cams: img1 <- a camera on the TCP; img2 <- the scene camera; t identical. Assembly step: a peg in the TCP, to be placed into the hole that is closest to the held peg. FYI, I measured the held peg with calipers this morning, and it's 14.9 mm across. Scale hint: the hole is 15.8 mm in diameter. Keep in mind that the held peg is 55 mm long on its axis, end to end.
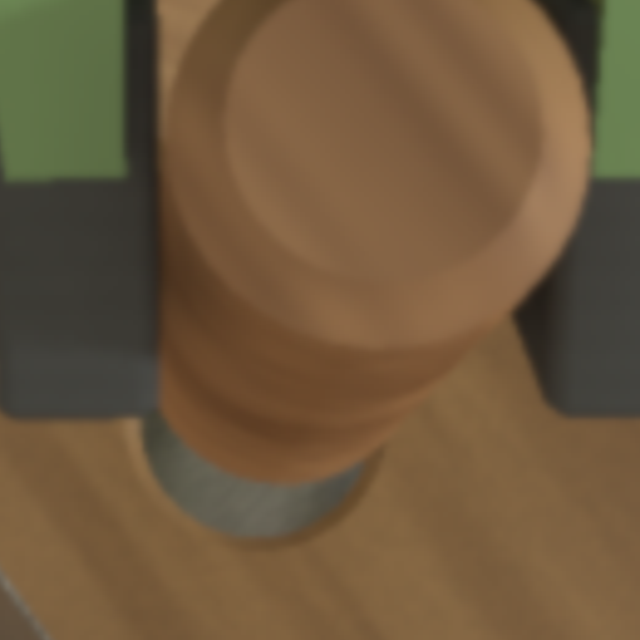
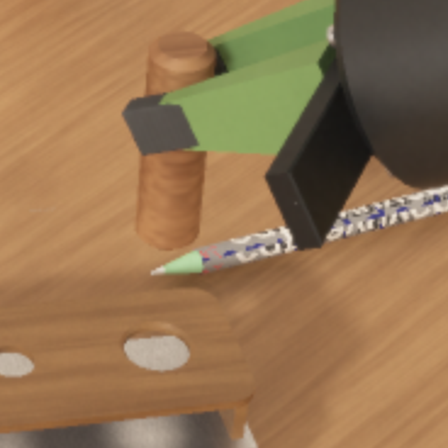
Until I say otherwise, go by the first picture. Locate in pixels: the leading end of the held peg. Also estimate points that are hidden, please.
(280, 351)

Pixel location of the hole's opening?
(256, 419)

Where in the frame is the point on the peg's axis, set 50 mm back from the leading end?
(369, 157)

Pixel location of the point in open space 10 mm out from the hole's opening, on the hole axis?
(262, 397)

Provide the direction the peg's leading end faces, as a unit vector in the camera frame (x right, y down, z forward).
[-0.03, 0.20, 0.98]

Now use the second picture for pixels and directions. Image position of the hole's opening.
(157, 345)

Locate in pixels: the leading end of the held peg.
(166, 235)

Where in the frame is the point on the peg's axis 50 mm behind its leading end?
(181, 63)

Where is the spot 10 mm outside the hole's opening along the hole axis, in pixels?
(161, 314)

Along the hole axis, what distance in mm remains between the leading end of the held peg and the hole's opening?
34.2 mm

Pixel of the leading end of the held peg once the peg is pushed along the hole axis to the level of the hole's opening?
(153, 344)

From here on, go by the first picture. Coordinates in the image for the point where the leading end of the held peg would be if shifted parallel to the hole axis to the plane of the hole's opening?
(256, 434)

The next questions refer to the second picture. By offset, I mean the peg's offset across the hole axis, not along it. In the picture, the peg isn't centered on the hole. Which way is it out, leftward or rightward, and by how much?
Leftward, 1.0 mm

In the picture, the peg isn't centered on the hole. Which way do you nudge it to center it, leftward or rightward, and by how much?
Rightward, 1.0 mm

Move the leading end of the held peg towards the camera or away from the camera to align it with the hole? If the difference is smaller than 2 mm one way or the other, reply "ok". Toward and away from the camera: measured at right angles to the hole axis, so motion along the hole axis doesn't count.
ok

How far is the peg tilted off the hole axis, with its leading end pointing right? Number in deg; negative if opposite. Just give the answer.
+1

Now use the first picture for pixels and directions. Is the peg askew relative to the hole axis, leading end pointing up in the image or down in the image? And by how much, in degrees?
Up, 1°

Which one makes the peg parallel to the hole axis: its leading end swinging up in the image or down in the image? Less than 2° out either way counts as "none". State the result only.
none
